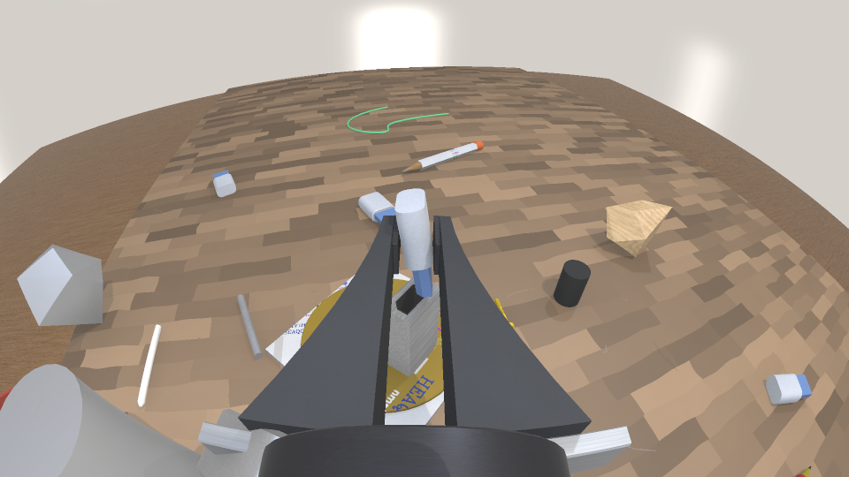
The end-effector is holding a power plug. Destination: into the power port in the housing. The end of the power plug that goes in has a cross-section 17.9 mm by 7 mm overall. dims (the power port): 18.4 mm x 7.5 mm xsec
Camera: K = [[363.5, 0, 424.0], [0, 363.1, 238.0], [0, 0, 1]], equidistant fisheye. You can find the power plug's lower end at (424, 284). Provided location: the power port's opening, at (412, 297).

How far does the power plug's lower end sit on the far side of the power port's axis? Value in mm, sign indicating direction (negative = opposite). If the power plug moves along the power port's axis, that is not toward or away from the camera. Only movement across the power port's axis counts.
+5.4
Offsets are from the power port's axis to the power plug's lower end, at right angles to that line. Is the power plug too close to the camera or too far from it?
Too far
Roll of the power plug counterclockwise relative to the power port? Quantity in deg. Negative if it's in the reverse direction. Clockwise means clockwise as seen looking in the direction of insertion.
+35
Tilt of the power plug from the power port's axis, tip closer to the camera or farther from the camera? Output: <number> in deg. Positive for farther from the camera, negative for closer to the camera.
-5
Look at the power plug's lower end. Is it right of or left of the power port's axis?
right
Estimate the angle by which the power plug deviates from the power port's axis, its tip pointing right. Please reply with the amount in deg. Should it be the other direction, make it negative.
+9
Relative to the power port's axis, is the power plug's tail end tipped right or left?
left
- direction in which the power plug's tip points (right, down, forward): [0.13, 0.84, 0.53]
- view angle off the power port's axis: 43°
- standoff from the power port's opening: 2.7 mm
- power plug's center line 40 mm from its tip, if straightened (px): (427, 209)
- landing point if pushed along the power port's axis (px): (424, 288)
